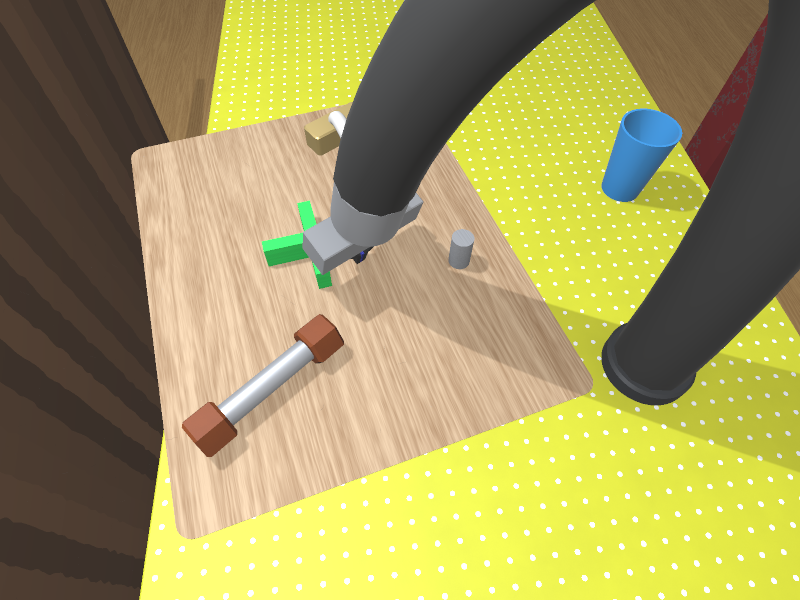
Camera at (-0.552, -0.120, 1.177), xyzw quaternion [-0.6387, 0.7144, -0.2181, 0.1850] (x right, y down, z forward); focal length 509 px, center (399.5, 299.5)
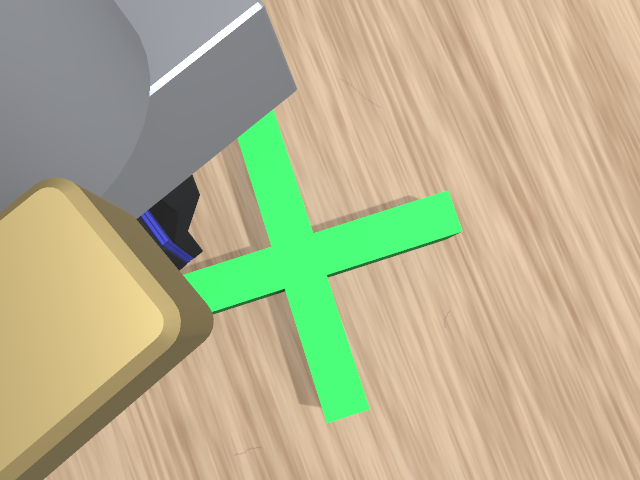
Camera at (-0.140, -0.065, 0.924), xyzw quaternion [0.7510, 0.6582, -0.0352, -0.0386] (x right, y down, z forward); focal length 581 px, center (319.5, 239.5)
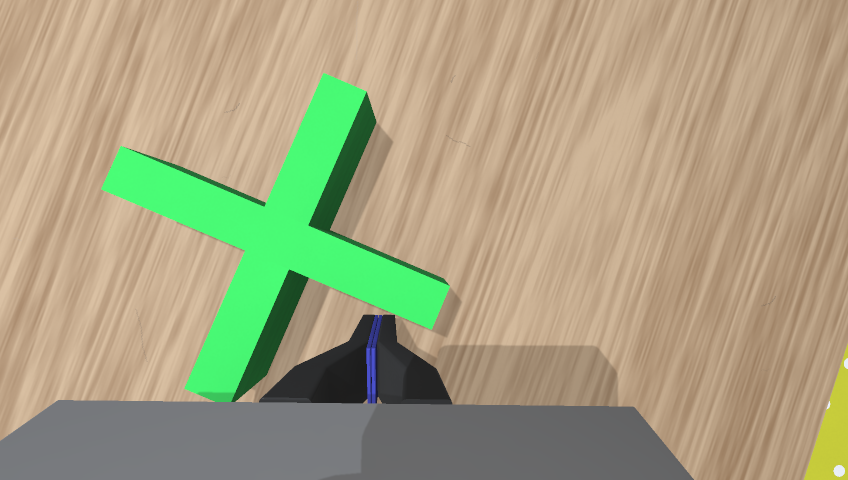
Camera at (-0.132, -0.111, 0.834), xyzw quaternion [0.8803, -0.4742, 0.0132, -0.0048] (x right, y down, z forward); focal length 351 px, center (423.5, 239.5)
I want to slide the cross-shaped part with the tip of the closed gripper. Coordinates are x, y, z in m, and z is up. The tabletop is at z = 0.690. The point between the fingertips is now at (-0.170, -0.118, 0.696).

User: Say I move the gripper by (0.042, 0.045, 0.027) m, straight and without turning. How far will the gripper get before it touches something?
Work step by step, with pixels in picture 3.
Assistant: Path of the gripper's tip: (379, 340) to (325, 173)
Height above the table: 0.006 m to 0.033 m
After 0.006 m, a finger hits the cross-shaped part at (390, 302).
Answer: About 0.006 m

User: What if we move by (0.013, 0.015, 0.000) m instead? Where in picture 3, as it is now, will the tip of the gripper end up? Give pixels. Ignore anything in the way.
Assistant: (365, 292)

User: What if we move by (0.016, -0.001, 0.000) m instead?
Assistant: (403, 307)
